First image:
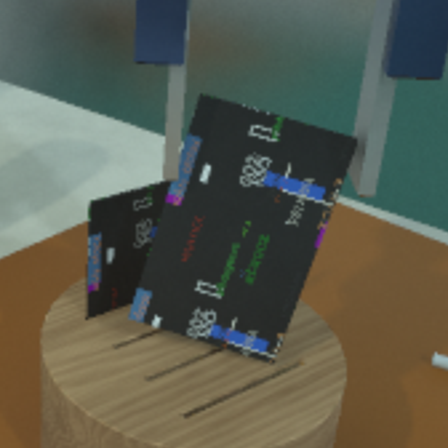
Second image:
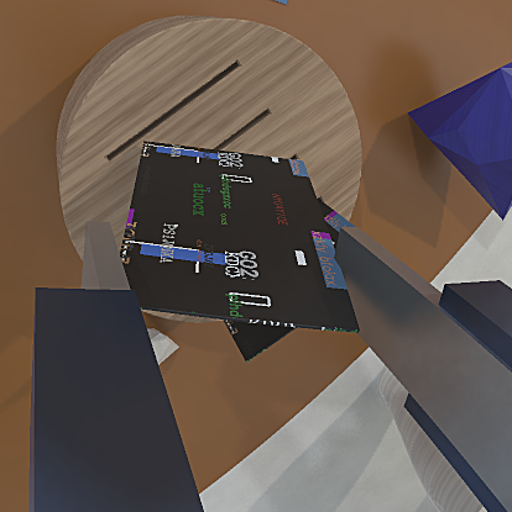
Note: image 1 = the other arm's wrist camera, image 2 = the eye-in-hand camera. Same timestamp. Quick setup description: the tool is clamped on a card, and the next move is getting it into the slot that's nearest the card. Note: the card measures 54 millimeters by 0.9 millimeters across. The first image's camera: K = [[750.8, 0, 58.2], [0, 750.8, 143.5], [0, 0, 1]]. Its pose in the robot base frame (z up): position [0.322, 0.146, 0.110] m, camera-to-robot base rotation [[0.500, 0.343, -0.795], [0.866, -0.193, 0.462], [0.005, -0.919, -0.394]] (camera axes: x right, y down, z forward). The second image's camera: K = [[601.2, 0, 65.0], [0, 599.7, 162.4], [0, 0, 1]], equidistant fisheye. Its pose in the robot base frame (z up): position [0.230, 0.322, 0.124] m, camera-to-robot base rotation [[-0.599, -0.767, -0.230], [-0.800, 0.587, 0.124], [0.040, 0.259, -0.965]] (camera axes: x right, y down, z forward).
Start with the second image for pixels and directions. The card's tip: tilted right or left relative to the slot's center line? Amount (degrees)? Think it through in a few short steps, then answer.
Tip at (224, 151)
50 mm back along its center line: (231, 230)
If it were straight, that would be at (280, 199)
The difference has a component of 42.8 px left
At about 3.64 px/mm, that's 42.8 / 3.64 = 11.8 mm
Its back end leans asin(11.8 / 50) = 14° that way, so its tip points right
Answer: right, 14 degrees
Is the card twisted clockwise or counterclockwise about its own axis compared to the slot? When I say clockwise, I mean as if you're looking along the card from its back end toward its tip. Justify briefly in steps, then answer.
Across its tip, its midline runs from (147, 142) to (298, 161)
Matched to the slot, that would run from (160, 188) to (290, 112)
So it's rolled about 40° clockwise
Answer: clockwise
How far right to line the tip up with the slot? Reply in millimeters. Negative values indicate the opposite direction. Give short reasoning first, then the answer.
Tip at (224, 151), slot at (206, 158)
Gap along the axis ≈ 8.9 mm
Pushed straight in, it lands at (216, 145)
Its miss has a component of 9.7 px right
Scale that way ≈ 2.77 px/mm
Offset = 9.7 / 2.77 = 3.5 mm
Answer: -3.5
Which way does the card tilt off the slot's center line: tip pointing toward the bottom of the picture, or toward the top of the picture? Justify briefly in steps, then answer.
Tip at (224, 151)
50 mm back along its center line: (231, 230)
If it were straight, that would be at (280, 199)
The difference has a component of 32.5 px toward the bottom of the picture
At about 3.71 px/mm, that's 32.5 / 3.71 = 8.8 mm
Its back end leans asin(8.8 / 50) = 10° that way, so its tip points toward the top of the picture
Answer: up
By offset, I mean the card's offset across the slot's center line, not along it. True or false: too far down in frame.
False
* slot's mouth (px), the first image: (207, 353)
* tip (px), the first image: (200, 340)
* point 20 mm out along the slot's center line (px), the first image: (212, 308)
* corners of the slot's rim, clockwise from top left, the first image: (146, 376), (259, 329), (263, 332), (149, 379)
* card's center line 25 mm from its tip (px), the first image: (222, 279)
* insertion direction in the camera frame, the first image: [0.00, 0.92, 0.39]
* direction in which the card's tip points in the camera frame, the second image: [0.20, -0.42, 0.89]
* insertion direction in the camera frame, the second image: [-0.04, -0.26, 0.97]
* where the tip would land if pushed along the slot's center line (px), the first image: (198, 360)
